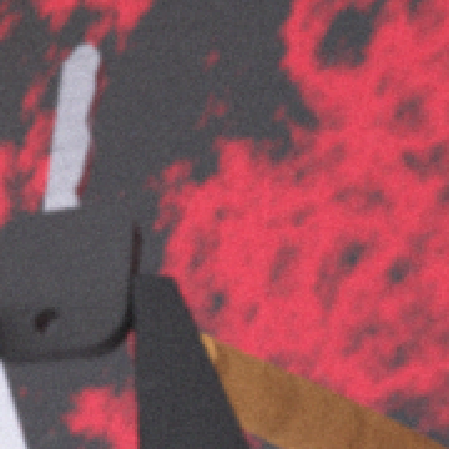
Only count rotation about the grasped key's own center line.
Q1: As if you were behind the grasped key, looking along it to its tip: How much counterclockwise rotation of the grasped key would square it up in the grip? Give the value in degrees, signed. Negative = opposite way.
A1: -22
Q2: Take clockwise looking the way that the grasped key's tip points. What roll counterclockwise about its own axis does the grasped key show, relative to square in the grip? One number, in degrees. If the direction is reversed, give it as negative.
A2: 22
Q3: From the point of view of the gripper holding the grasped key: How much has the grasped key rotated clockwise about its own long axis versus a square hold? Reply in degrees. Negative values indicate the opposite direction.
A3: -22
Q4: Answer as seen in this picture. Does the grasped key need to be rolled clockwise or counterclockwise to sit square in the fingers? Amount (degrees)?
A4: 22 degrees clockwise
